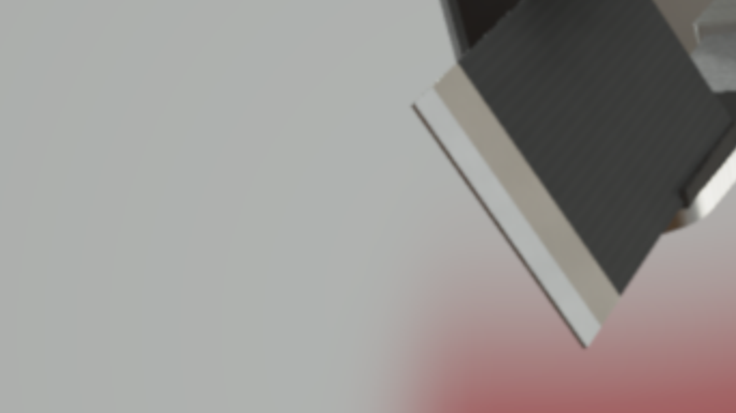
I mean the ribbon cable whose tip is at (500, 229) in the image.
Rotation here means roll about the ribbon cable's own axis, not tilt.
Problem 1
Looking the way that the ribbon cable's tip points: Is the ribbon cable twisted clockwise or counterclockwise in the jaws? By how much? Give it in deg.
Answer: 23 deg clockwise
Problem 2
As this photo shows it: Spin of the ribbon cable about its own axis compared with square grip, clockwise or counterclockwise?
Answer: counterclockwise
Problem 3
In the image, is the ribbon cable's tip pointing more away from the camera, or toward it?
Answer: toward
